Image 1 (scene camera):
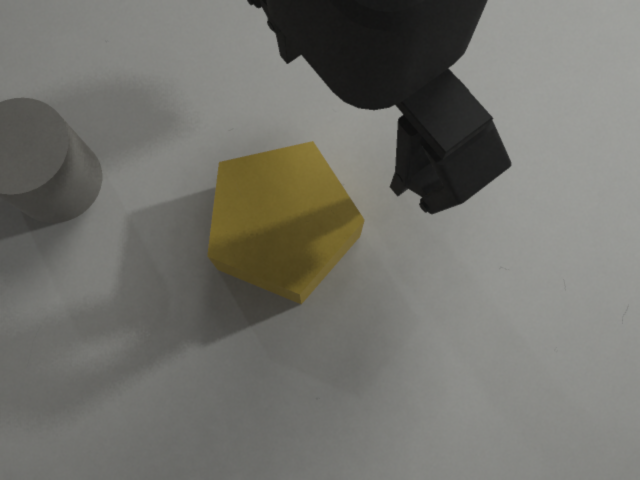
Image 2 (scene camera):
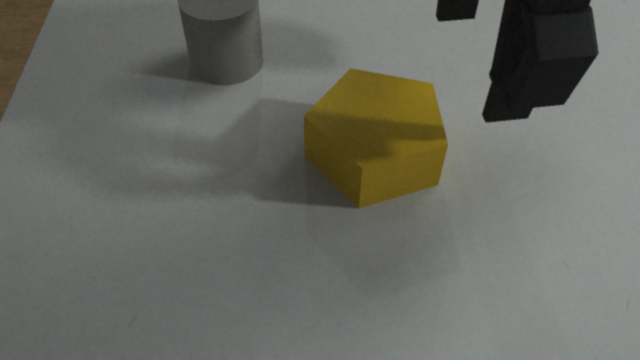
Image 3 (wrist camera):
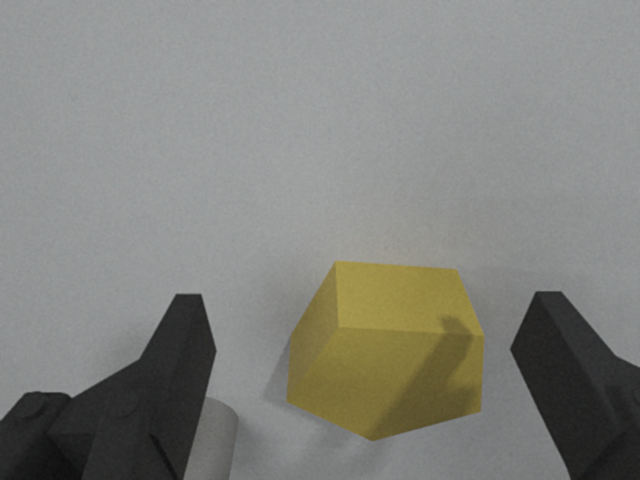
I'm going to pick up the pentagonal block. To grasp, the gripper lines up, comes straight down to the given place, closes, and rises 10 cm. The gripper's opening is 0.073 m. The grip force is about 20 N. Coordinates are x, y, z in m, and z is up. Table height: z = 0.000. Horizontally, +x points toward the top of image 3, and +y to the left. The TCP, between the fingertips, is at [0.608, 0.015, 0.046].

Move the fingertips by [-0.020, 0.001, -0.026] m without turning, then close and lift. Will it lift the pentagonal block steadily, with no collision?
No
